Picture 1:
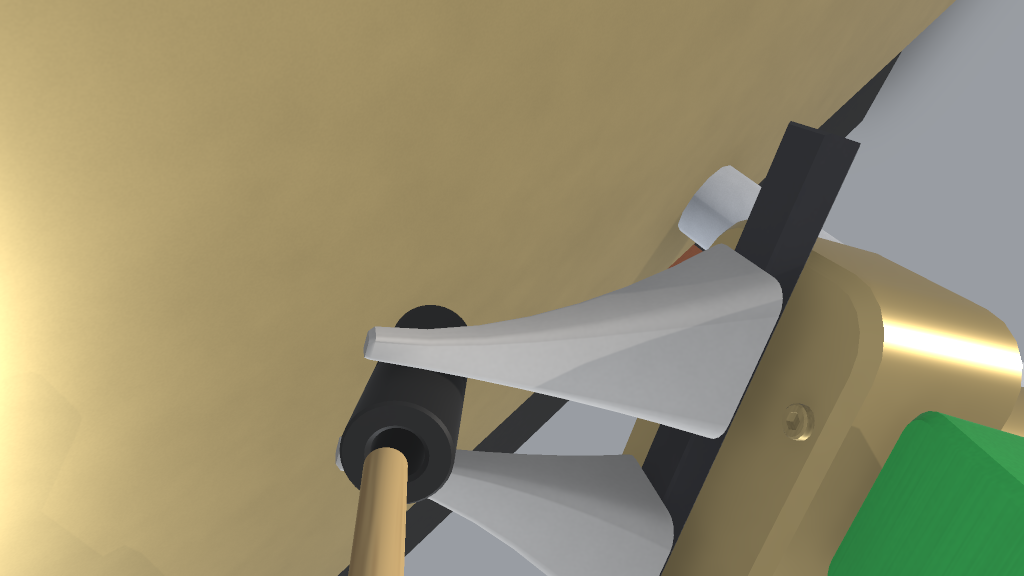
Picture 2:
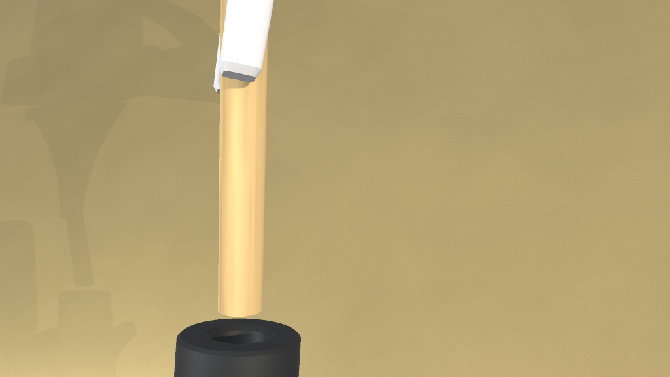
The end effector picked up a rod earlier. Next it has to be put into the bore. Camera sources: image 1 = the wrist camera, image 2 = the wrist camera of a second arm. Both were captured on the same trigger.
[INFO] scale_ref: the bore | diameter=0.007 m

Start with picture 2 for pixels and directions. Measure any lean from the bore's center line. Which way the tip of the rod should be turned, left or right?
It should be turned to the left.
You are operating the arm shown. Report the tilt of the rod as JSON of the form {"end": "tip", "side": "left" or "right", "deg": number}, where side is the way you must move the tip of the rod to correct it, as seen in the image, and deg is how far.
{"end": "tip", "side": "left", "deg": 3}
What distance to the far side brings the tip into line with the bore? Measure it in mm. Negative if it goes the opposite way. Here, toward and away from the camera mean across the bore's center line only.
-1
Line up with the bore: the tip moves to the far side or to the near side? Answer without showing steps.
near side
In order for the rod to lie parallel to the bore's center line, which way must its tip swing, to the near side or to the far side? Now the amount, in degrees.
near side, 7°
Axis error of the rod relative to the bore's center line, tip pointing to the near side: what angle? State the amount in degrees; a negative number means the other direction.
-7
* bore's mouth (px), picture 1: [396, 455]
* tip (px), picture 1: [385, 466]
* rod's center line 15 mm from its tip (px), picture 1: [378, 546]
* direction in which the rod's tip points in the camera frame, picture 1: [-0.12, -0.32, 0.94]
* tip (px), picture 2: [240, 308]
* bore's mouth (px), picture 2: [240, 333]
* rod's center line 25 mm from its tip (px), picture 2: [243, 101]
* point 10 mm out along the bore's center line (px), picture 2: [245, 250]
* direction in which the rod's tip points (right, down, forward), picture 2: [-0.03, 0.99, 0.11]
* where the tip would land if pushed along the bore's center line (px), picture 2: [239, 330]
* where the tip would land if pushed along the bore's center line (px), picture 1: [389, 455]
